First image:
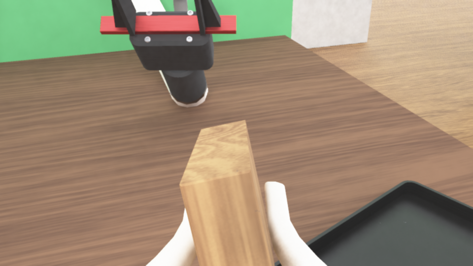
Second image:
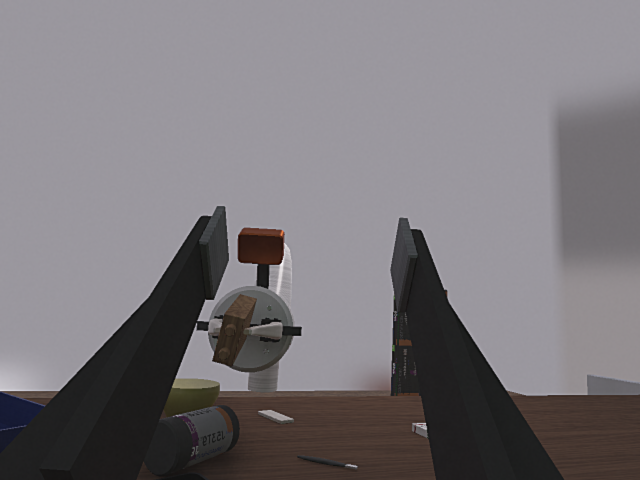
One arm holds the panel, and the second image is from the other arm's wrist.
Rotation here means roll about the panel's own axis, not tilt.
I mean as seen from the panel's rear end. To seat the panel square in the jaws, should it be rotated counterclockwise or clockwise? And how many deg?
Clockwise, 12°
